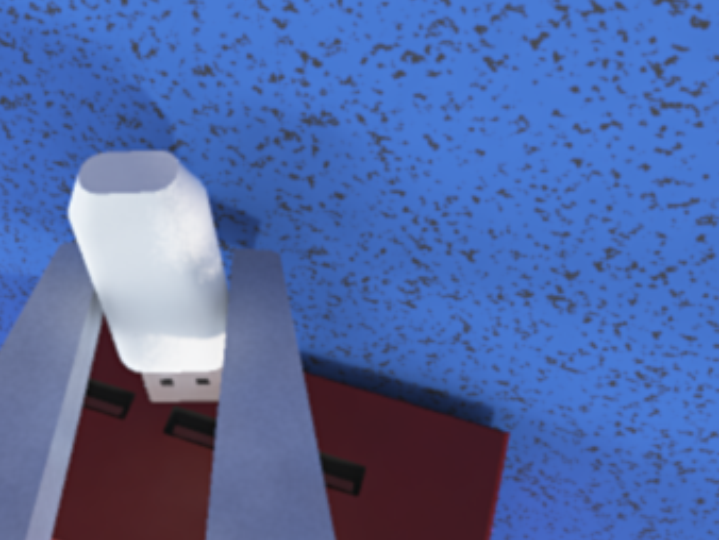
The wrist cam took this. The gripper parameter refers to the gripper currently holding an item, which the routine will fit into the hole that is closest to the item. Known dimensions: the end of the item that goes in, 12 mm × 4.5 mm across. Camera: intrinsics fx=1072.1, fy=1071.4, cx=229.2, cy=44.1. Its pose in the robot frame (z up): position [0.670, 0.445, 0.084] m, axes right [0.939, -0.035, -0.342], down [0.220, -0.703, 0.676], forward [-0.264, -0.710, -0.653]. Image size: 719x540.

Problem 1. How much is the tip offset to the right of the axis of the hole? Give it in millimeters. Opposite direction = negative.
-0.8

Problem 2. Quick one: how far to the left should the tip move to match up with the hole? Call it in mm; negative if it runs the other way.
-0.8

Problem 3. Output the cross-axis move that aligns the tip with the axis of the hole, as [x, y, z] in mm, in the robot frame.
[2.1, 0.1, 2.0]

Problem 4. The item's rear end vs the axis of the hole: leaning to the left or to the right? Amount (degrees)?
Left, 3°

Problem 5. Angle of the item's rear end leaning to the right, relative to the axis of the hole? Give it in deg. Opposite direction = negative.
-3

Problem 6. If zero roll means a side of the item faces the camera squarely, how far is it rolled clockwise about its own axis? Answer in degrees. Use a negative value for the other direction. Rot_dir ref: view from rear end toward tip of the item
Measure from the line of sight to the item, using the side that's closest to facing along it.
20

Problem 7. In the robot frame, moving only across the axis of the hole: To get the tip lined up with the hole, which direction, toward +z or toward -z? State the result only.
+z

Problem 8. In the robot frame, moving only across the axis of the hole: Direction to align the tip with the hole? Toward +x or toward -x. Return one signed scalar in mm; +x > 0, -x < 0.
2.1

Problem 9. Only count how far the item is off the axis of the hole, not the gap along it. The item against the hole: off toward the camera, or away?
away

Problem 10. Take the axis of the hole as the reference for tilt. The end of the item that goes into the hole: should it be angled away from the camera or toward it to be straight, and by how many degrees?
Away from the camera, 3°

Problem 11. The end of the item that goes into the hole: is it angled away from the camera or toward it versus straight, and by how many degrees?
Toward the camera, 3°

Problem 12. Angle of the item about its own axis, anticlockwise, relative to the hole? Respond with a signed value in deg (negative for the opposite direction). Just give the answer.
17

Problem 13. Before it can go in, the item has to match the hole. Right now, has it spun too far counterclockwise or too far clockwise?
counterclockwise

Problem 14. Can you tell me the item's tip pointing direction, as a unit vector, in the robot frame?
[0.10, -0.99, 0.01]

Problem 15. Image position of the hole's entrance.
[205, 430]

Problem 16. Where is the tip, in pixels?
[192, 388]

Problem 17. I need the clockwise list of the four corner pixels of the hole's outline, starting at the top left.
[173, 405], [248, 428], [237, 458], [161, 433]

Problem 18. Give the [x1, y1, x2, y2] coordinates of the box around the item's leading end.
[150, 373, 232, 402]

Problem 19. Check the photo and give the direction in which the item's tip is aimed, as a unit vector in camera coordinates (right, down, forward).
[0.13, 0.73, 0.67]

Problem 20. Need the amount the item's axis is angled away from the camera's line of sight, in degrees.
31°

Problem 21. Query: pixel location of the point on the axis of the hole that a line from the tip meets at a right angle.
[200, 404]

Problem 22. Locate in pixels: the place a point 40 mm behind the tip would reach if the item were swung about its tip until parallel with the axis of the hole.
[163, 230]

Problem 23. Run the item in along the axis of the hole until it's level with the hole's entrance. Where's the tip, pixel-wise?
[197, 415]
